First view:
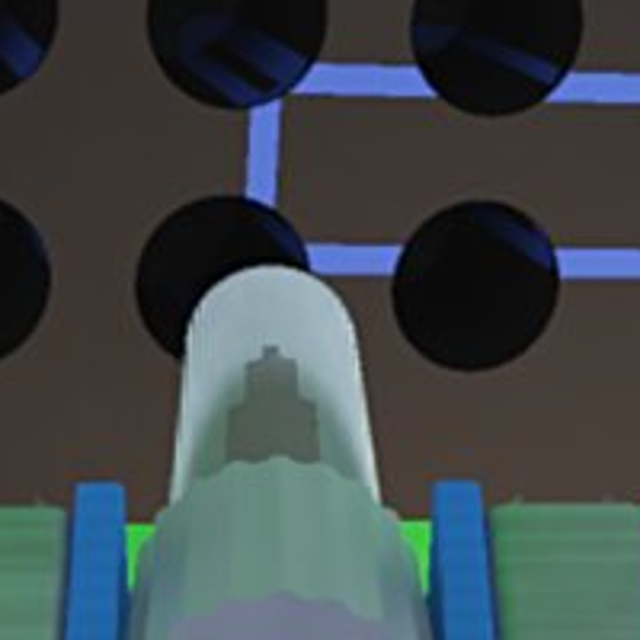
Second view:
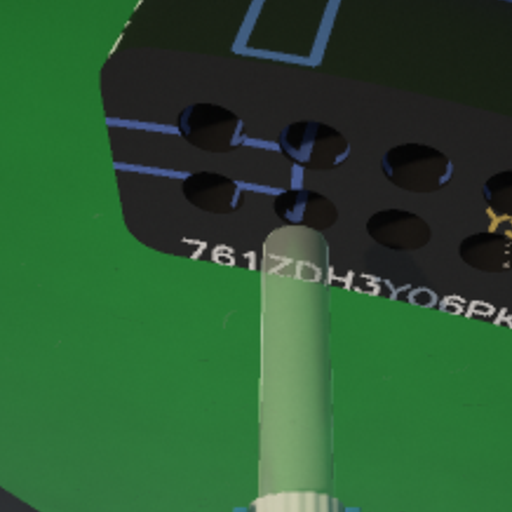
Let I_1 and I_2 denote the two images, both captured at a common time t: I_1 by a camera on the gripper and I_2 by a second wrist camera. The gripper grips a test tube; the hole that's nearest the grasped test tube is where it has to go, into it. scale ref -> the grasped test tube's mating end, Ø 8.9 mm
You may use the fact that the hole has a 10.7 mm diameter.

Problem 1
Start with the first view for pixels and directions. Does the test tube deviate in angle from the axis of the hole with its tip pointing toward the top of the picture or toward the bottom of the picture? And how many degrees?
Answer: 0°
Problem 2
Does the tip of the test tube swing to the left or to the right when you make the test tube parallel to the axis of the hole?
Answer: left
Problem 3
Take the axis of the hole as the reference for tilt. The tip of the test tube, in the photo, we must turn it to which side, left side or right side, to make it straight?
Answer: left
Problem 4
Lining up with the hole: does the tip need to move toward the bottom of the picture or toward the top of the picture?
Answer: down
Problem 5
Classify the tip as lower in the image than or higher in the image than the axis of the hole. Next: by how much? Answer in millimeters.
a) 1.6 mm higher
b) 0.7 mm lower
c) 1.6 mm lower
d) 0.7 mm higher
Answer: d
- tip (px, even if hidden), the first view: (271, 345)
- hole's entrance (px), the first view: (223, 283)
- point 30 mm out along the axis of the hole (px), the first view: (344, 416)
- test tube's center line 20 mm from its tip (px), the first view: (273, 456)
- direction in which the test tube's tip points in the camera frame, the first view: [-0.02, -0.31, 0.95]
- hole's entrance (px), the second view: (313, 146)
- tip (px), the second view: (295, 243)
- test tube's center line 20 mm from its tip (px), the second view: (296, 370)
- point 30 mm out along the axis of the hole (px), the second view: (268, 310)
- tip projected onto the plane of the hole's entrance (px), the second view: (320, 150)
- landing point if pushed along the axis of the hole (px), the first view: (206, 273)
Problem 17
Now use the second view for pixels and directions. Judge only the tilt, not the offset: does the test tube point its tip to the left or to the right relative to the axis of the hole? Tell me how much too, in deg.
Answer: 12° left
